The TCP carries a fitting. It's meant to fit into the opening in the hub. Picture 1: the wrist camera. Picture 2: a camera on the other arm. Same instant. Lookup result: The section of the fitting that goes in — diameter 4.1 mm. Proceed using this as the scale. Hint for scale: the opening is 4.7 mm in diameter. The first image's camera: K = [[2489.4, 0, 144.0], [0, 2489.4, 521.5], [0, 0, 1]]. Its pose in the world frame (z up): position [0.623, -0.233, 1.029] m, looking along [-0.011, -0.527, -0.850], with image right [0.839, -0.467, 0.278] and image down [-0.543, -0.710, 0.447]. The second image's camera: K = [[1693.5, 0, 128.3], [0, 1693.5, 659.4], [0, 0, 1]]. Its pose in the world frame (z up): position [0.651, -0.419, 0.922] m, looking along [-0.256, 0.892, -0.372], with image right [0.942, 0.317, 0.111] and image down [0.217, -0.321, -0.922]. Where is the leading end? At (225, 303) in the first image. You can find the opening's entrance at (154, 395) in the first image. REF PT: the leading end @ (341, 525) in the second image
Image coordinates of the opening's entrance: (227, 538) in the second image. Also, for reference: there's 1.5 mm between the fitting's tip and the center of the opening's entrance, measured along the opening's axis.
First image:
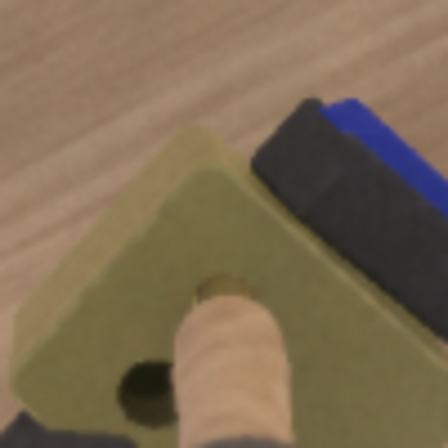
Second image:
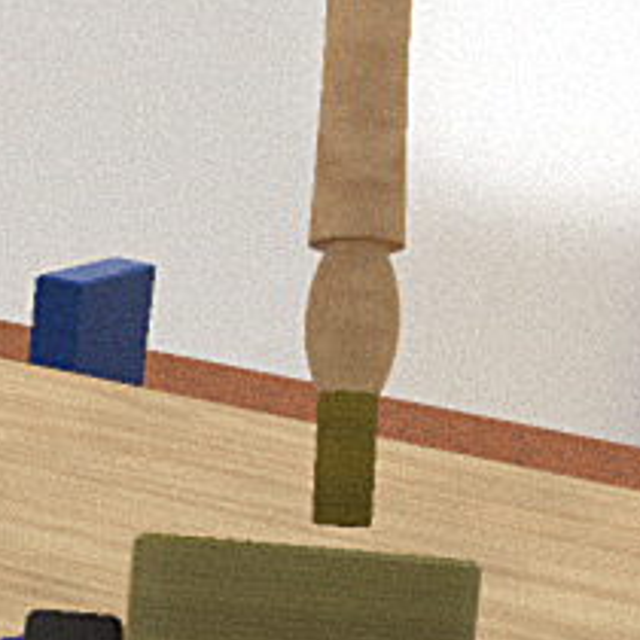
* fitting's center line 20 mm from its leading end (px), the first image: (231, 379)
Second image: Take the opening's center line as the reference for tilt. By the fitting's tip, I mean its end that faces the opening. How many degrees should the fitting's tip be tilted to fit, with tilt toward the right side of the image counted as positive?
-2°
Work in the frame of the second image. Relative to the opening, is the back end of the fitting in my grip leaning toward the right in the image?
No
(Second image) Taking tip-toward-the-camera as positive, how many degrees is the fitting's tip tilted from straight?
2 degrees
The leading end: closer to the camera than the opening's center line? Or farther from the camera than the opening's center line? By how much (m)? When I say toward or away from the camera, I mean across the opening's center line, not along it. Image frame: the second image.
0.002 m farther
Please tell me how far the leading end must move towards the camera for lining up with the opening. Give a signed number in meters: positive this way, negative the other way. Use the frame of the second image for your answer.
0.002
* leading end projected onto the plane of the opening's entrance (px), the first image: (223, 298)
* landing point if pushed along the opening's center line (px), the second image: (339, 547)
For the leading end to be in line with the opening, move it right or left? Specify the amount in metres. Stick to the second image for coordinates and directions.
0.008 m left
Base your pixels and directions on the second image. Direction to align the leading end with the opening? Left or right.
left
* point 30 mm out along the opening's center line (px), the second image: (267, 84)
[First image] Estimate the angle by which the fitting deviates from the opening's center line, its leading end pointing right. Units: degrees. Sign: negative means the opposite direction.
3
